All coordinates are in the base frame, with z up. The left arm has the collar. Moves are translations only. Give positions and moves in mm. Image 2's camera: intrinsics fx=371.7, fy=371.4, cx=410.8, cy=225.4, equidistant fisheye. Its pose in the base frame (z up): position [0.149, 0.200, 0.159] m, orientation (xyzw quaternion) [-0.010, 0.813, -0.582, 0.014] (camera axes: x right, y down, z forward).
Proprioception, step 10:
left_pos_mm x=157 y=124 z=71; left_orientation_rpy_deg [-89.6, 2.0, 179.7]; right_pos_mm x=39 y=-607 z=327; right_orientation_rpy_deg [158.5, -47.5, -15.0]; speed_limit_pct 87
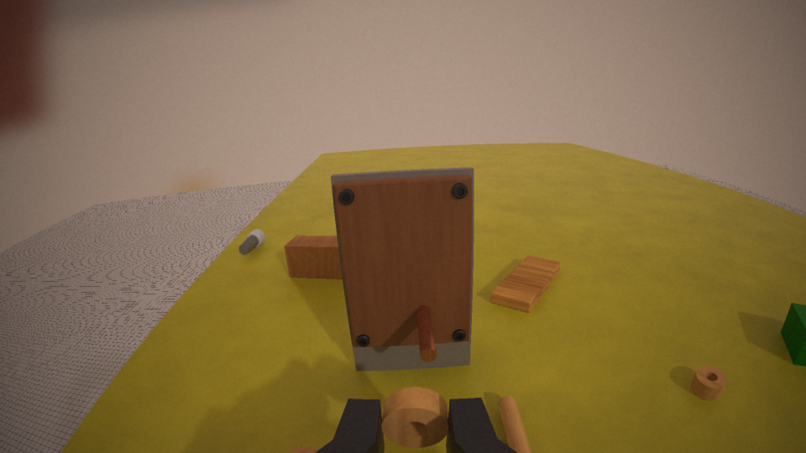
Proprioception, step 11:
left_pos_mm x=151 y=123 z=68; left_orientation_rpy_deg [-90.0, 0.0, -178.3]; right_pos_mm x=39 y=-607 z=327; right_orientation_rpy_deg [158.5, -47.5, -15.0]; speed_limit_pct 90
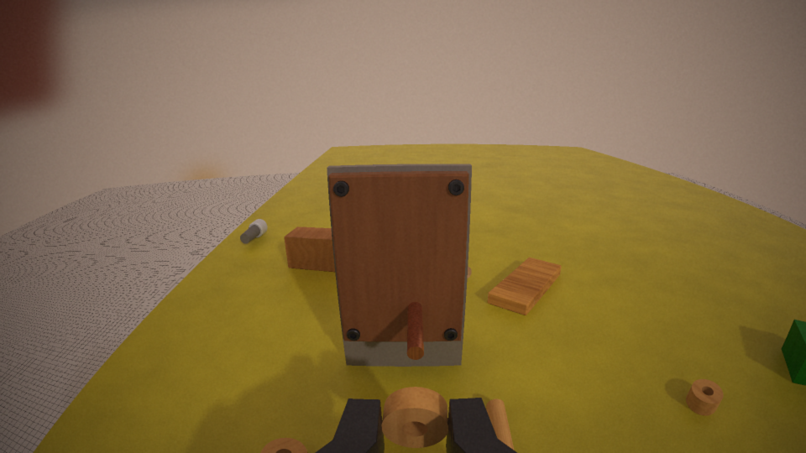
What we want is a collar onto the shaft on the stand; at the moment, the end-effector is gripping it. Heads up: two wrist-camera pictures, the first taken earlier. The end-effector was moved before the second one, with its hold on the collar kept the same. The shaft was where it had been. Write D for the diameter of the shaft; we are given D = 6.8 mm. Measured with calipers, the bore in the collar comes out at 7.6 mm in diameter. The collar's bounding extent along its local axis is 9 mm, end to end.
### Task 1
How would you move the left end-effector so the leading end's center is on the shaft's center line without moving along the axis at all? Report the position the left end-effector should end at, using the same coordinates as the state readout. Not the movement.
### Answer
x=151 y=123 z=65
